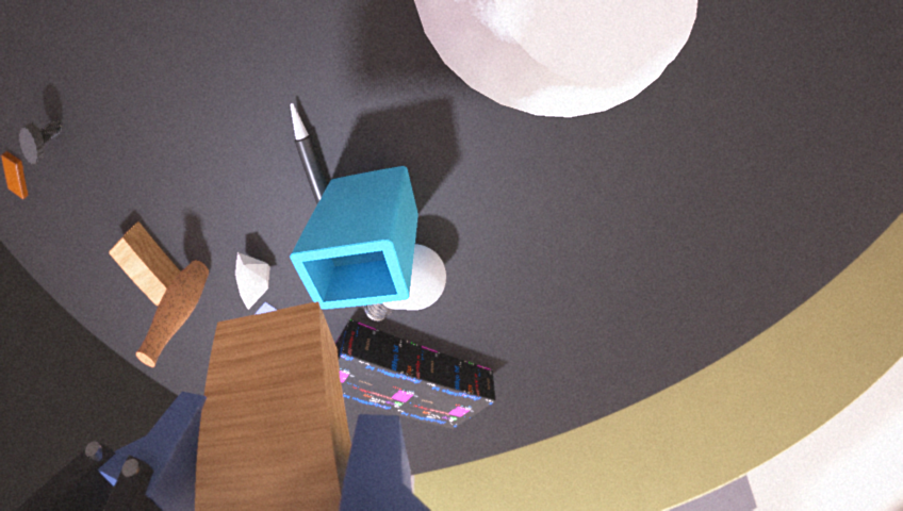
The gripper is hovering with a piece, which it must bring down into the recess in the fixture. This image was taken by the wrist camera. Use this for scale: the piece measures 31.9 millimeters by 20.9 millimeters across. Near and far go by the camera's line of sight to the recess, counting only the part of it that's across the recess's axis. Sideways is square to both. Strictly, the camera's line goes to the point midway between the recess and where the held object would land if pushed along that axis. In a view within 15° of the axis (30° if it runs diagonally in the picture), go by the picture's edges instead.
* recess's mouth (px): [350, 278]
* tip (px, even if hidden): [278, 335]
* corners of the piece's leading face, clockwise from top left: [220, 321], [317, 301], [334, 346], [246, 363]
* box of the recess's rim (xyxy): [301, 250, 397, 302]
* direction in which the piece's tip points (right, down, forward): [-0.31, -0.56, 0.77]
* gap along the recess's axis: 42.8 mm
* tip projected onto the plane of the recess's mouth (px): [314, 247]

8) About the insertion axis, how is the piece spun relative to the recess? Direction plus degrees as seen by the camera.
CW 7.5°

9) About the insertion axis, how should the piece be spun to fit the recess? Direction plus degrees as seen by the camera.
CCW 7.5°

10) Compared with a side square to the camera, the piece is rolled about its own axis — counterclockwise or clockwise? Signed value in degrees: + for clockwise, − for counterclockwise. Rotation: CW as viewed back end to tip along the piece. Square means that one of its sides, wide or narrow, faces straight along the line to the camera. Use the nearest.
-22.6

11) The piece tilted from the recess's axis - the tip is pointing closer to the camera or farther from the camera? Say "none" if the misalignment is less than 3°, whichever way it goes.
farther

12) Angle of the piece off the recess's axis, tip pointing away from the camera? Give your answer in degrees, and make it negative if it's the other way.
10.3

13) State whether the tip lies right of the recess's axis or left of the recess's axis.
left

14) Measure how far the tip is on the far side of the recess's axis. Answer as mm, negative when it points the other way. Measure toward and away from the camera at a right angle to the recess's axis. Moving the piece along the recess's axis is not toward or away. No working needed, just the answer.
-8.7

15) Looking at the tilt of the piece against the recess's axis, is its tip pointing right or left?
left

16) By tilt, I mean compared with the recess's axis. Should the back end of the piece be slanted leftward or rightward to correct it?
It should be slanted leftward.
